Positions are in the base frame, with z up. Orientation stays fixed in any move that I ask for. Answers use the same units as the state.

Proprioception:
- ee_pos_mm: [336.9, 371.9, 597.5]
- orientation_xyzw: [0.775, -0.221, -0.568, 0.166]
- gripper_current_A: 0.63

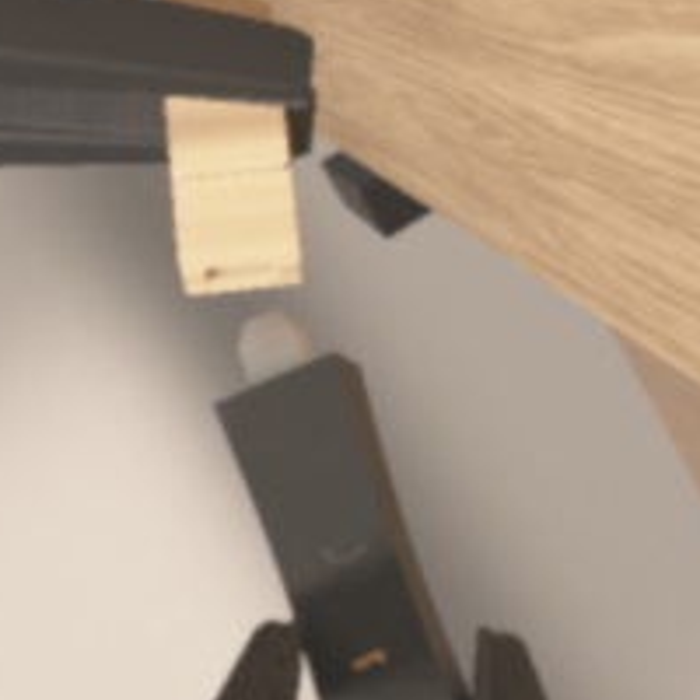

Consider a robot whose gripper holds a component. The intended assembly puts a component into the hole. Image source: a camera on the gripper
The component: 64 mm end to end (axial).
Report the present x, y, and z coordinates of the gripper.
[336.9, 371.9, 597.5]
